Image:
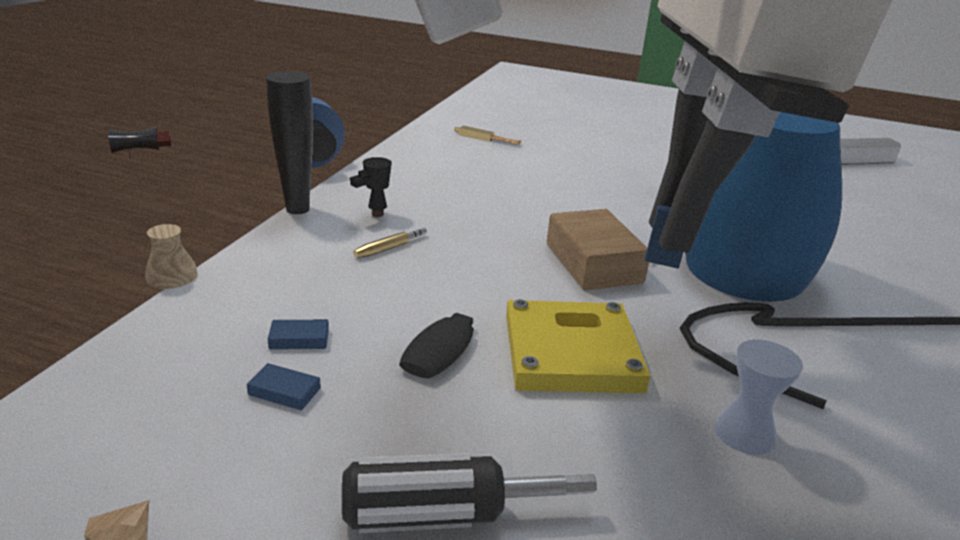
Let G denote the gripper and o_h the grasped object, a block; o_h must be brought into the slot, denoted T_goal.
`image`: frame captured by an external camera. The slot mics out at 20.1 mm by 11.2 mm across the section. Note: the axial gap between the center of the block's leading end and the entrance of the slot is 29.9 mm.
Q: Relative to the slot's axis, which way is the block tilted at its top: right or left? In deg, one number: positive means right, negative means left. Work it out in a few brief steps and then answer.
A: Lower end at (661, 263)
10 mm back along its center line: (667, 241)
If it were straight, that would be at (666, 242)
The difference has a component of 1.3 px right
At about 2.47 px/mm, that's 1.3 / 2.47 = 0.5 mm
Its top leans asin(0.5 / 10) = 3° that way, so its lower end points left
Answer: 3

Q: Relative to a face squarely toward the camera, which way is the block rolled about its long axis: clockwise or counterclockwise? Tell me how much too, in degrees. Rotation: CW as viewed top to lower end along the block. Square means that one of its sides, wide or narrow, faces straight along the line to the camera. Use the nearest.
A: counterclockwise, 5°

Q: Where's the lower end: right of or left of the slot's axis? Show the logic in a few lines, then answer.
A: Lower end at (661, 263), slot at (577, 319)
Gap along the axis ≈ 29.9 mm
Pushed straight in, it lands at (648, 322)
Its miss has a component of 70.2 px right
Scale that way ≈ 2.31 px/mm
Offset = 70.2 / 2.31 = 30.4 mm
Answer: right

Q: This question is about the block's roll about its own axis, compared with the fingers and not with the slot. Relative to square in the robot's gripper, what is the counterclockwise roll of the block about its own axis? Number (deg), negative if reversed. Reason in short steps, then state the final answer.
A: Across its lower end, its midline runs from (645, 259) to (677, 267)
Square in the fingers, that would run from (646, 261) to (676, 265)
So it's rolled about 17° clockwise
Answer: -17

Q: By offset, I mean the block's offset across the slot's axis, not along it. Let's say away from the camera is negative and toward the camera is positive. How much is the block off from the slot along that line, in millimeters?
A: -9.2 mm

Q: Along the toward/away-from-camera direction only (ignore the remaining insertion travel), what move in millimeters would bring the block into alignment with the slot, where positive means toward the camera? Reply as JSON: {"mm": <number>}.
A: {"mm": 9.2}

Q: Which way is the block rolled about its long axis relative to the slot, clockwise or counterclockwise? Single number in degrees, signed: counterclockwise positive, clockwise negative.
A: -17

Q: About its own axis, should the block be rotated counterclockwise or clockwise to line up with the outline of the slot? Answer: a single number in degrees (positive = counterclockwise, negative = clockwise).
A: 17

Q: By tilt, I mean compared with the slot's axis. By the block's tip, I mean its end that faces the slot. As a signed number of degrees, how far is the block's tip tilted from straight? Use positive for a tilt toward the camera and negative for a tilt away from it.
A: +10°
